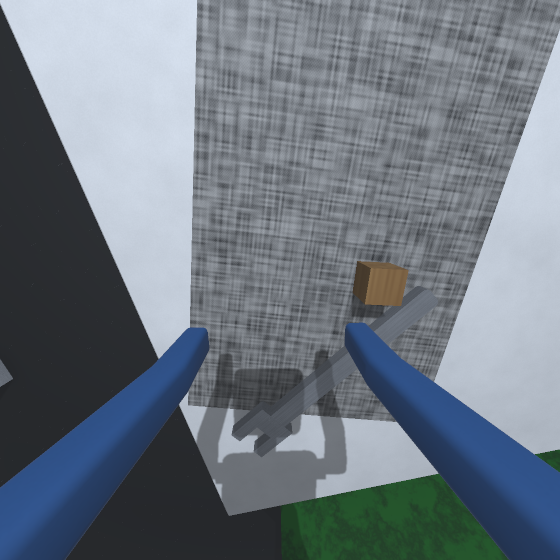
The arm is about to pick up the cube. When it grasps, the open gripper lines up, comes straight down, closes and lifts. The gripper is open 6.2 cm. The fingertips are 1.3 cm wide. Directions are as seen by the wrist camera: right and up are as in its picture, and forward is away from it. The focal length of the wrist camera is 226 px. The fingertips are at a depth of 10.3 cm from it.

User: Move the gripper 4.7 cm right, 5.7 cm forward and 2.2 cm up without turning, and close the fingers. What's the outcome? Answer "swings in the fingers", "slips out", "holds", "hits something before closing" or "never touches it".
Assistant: hits something before closing

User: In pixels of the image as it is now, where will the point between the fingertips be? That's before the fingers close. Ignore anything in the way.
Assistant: (344, 285)
